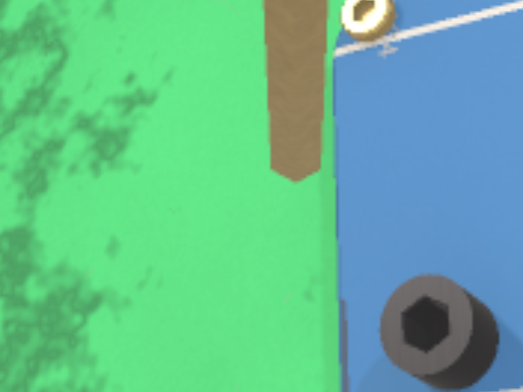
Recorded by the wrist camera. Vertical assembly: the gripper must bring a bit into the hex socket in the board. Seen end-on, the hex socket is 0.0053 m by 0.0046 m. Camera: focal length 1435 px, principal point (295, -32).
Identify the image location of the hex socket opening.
(425, 323)
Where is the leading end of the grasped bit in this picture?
(295, 157)
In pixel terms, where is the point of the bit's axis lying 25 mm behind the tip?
(295, 24)
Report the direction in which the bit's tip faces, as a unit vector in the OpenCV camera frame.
[0.00, 0.47, 0.88]
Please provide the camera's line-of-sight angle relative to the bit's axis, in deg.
21°
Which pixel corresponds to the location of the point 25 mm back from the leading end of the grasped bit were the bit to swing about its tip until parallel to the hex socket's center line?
(123, 30)
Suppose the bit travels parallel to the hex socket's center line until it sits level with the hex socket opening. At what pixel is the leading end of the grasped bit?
(437, 261)
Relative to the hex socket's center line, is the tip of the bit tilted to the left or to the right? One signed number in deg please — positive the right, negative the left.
-28
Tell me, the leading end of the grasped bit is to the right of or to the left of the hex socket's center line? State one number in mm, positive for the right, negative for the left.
1.6
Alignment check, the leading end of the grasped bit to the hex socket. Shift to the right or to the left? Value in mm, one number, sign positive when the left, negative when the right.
1.6
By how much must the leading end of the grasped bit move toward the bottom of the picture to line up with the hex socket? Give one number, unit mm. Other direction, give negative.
6.0
